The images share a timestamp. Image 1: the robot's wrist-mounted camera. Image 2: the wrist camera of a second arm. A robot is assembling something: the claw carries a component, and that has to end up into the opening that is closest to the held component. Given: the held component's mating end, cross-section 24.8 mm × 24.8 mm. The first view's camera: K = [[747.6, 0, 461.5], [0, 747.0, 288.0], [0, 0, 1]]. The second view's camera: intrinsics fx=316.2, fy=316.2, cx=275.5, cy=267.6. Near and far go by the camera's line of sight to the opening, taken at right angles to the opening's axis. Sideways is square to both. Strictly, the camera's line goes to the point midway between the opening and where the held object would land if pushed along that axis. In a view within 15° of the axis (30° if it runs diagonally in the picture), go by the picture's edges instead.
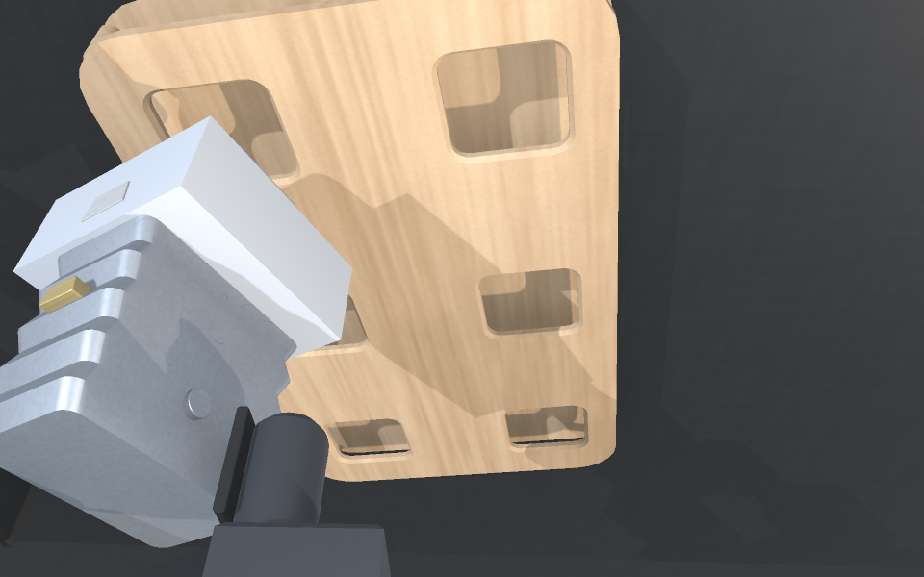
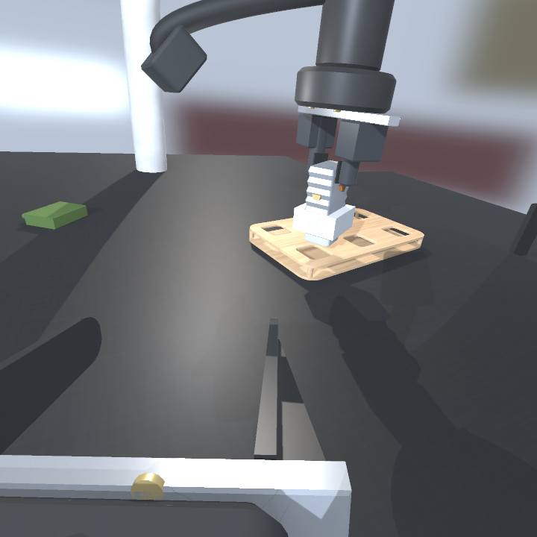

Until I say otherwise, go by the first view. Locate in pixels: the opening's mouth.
(224, 139)
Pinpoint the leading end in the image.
(224, 197)
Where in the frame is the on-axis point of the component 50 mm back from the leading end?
(153, 394)
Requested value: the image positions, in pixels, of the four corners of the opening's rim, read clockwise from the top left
(141, 96), (261, 81), (300, 179), (193, 191)
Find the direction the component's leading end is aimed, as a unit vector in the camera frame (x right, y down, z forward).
[0.01, -0.72, 0.69]
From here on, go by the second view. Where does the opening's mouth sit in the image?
(314, 251)
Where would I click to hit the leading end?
(321, 239)
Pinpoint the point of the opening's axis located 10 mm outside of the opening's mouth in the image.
(315, 241)
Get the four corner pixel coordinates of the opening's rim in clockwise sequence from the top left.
(295, 248), (315, 244), (333, 254), (312, 259)
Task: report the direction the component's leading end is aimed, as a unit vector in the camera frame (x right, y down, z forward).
[-0.05, 0.87, 0.49]
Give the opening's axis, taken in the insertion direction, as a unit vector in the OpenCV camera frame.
[-0.08, 0.88, 0.47]
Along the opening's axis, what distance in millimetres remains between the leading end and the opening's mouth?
10.9 mm
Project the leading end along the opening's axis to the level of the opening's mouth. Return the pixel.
(319, 250)
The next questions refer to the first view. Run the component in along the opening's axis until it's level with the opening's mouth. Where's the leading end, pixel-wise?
(235, 164)
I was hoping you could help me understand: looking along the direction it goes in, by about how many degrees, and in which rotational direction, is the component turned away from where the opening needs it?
21° counterclockwise
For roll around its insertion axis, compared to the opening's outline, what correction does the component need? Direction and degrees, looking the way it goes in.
Clockwise 21°
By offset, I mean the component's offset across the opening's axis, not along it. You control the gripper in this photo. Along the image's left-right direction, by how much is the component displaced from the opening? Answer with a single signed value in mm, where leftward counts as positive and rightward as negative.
-3.6 mm
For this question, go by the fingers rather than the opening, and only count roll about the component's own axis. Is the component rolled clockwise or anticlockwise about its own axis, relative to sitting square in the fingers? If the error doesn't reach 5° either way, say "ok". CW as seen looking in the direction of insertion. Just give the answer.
anticlockwise
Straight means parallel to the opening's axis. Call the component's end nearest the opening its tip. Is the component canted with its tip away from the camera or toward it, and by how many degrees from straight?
Tip away from the camera, 2°
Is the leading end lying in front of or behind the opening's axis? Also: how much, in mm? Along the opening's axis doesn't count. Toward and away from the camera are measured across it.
behind, 5.5 mm
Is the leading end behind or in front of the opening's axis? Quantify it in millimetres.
behind, 5.5 mm
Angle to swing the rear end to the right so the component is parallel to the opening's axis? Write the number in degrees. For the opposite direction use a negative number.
1
